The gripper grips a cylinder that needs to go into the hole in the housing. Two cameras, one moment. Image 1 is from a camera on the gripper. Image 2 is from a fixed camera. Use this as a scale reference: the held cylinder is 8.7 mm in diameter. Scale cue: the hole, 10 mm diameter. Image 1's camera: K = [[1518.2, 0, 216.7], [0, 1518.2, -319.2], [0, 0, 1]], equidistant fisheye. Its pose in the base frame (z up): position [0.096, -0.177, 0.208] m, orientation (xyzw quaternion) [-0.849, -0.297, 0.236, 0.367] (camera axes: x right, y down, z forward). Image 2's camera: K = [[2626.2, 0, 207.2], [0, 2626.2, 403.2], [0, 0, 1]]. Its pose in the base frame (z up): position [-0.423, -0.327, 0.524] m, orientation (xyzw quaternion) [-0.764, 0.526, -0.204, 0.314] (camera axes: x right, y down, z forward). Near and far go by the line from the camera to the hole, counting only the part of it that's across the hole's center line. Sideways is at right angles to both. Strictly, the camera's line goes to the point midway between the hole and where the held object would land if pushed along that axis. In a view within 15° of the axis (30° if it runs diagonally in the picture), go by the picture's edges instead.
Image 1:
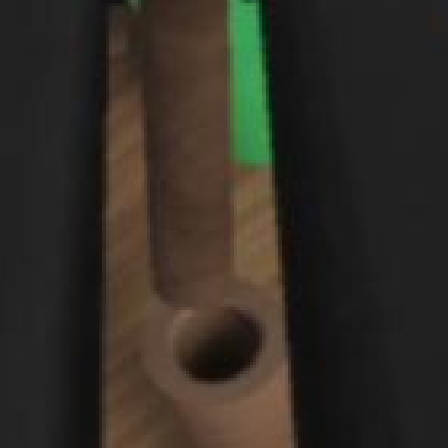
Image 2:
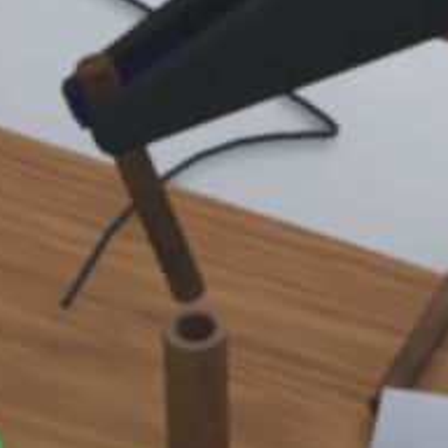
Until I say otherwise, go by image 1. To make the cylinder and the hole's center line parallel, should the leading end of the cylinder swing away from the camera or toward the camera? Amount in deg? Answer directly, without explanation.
away, 10°

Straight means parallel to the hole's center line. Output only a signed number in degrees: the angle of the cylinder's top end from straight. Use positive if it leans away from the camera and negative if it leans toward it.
10

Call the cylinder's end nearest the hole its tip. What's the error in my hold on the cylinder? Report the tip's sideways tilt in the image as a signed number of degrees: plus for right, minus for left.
-14°
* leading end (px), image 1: [192, 281]
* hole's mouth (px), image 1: [215, 339]
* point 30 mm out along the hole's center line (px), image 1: [158, 208]
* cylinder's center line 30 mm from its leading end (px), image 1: [185, 68]
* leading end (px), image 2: [190, 292]
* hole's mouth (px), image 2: [194, 326]
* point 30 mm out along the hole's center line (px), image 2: [192, 240]
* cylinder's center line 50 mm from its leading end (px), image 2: [124, 141]
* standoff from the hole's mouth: 12.6 mm
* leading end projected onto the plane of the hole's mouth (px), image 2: [191, 327]
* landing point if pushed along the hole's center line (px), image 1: [214, 331]
